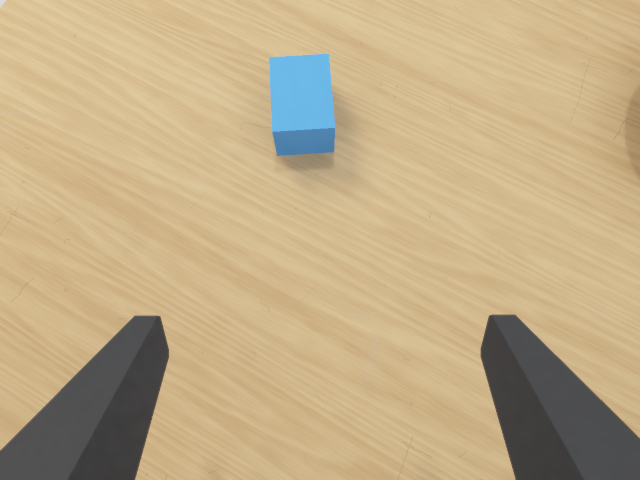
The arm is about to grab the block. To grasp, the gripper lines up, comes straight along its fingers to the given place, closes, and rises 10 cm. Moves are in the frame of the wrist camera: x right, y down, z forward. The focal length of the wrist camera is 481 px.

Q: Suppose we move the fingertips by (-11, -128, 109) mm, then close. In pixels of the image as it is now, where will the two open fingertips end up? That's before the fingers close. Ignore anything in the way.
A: (214, 28) and (384, 26)

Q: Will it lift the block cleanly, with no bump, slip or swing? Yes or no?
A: No

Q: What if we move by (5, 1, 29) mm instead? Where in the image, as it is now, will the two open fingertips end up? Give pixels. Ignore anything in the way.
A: (209, 320) and (469, 320)

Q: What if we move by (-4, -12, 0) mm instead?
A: (149, 287) and (468, 286)

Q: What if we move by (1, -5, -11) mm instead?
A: (155, 321) and (506, 320)

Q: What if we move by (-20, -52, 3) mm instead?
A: (92, 135) and (403, 133)
